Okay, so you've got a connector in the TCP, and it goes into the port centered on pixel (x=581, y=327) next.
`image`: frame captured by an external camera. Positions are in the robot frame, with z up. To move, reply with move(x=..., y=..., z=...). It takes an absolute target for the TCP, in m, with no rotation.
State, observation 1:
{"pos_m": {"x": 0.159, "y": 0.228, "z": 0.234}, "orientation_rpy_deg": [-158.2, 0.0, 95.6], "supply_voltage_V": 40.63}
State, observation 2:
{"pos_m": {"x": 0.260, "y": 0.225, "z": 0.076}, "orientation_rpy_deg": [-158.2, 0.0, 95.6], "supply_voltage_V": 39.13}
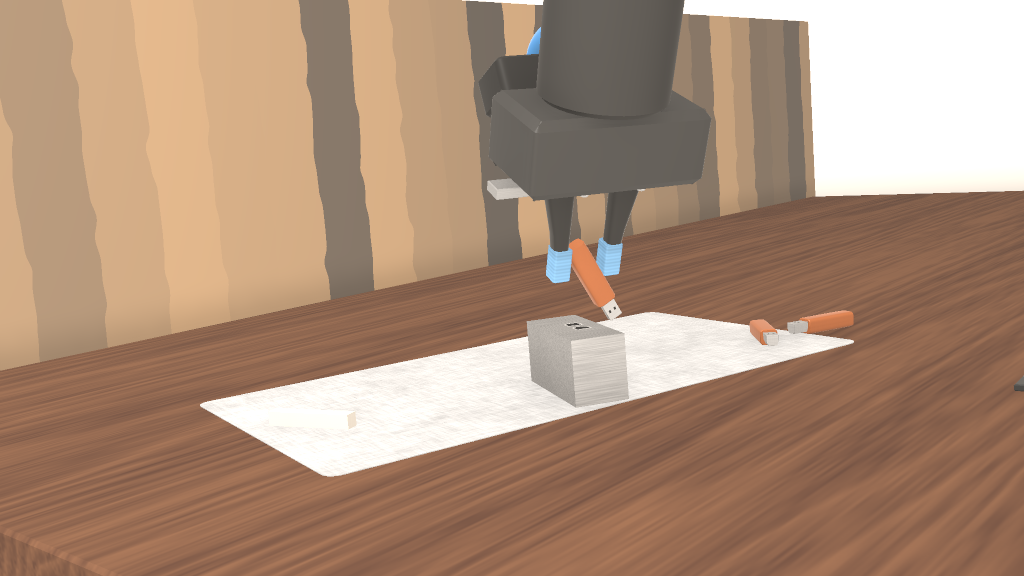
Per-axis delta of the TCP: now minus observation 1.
{"x": 0.101, "y": -0.003, "z": -0.158}
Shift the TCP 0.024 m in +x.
move(x=0.284, y=0.225, z=0.076)
